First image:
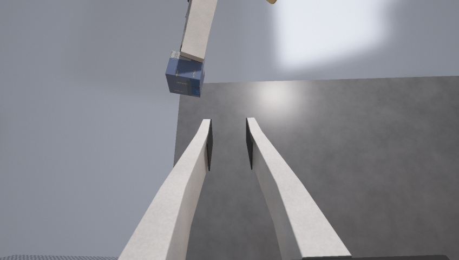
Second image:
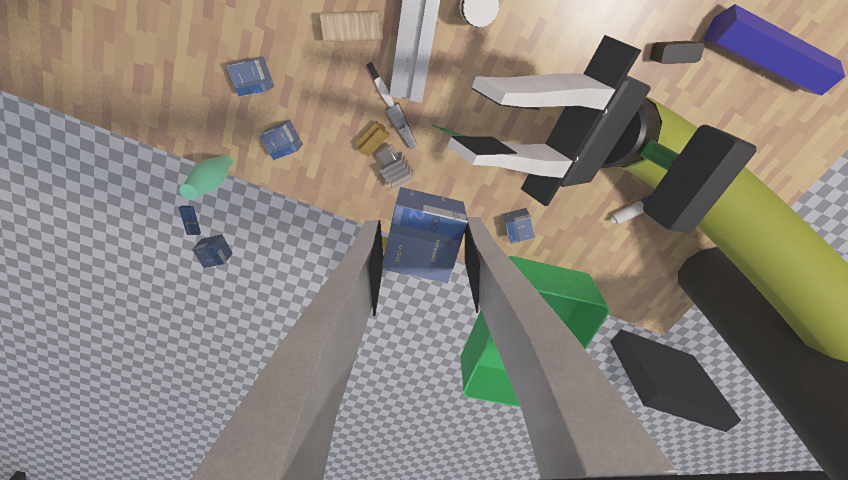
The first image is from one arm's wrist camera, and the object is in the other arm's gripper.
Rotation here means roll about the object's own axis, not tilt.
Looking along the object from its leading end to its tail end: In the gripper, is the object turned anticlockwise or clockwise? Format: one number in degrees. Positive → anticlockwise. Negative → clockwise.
+15

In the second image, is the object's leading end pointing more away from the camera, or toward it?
away

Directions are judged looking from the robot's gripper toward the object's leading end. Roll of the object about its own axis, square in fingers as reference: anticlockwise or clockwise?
clockwise
